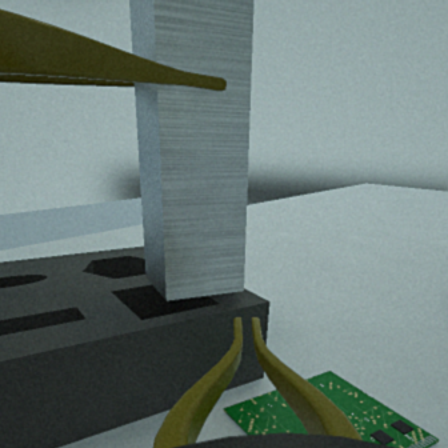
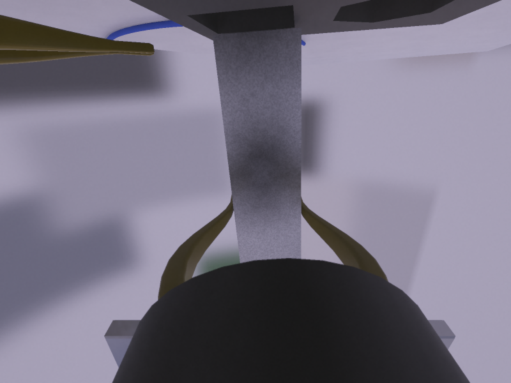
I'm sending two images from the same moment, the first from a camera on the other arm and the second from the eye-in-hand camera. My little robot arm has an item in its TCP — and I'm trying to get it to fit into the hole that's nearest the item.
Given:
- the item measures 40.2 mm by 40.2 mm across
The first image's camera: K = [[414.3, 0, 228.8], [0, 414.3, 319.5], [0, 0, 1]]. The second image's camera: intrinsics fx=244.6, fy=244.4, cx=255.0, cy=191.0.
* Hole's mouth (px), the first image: (164, 297)
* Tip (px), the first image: (192, 283)
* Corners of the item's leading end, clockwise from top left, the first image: (146, 277), (214, 270), (244, 290), (166, 300)
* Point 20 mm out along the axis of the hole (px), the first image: (163, 259)
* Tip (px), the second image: (256, 39)
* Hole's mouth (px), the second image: (248, 22)
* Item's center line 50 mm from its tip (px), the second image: (262, 134)
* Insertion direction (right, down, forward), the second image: [-0.04, -0.91, -0.40]
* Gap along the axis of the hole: 4.4 mm
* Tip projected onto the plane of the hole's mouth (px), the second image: (256, 29)
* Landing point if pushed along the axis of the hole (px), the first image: (192, 291)

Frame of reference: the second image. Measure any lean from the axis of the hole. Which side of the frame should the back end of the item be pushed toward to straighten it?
Left

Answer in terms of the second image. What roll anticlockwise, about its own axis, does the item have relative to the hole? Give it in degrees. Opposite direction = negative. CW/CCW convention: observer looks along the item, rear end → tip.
-9.4

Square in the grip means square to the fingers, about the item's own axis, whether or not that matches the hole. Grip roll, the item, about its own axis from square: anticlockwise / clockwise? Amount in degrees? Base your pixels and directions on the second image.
Clockwise, 0.3°

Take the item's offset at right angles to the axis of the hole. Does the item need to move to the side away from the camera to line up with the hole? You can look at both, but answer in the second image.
No
